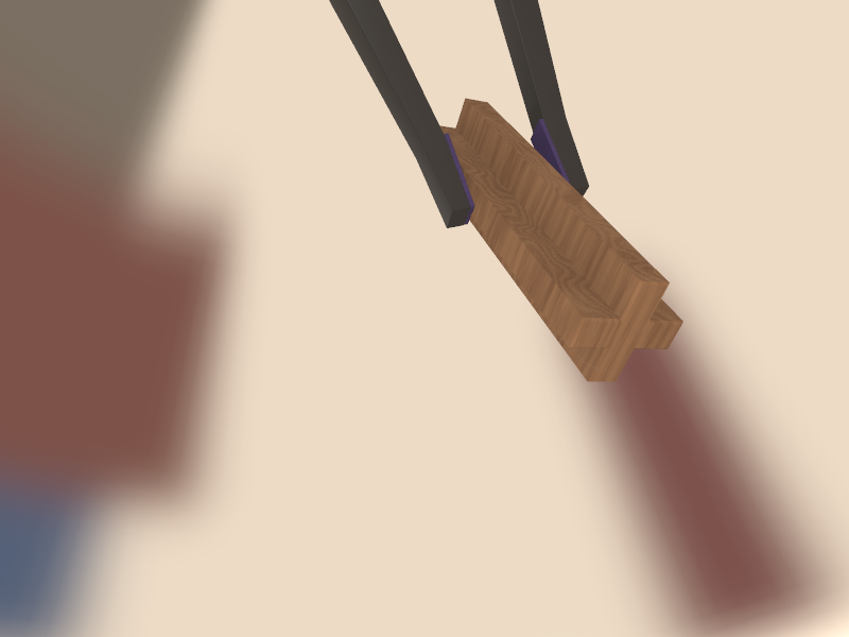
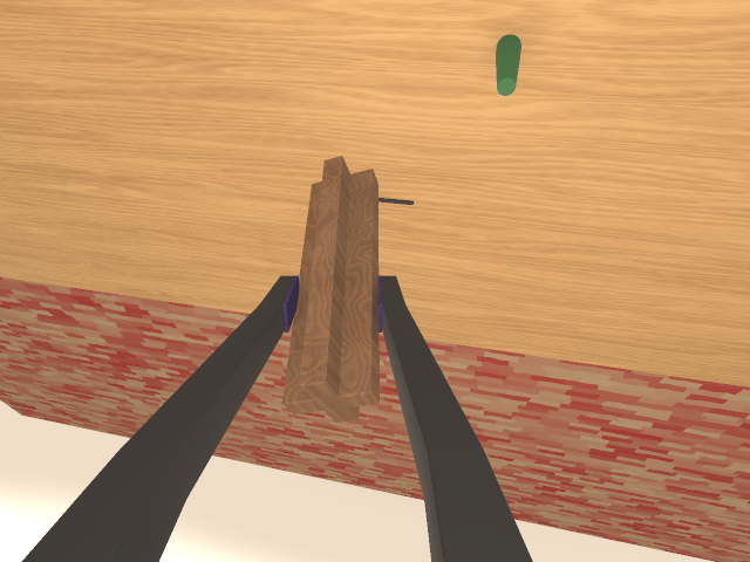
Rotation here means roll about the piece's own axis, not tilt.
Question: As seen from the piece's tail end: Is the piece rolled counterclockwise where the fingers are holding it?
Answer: yes
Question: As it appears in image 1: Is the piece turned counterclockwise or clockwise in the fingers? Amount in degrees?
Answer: 17.2° clockwise
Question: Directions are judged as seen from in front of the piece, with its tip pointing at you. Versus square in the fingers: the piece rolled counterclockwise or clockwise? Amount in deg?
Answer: 17.2° clockwise
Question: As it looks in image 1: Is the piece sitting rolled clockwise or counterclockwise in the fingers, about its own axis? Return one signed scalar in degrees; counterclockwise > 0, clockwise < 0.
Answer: -17.2
